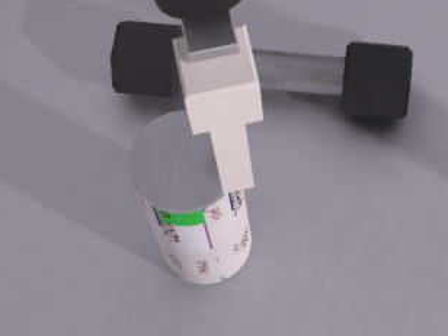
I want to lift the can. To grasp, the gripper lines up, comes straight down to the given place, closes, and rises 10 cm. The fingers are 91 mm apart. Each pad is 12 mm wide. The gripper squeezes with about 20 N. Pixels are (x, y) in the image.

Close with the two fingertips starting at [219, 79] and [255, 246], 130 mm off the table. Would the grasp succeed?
No.
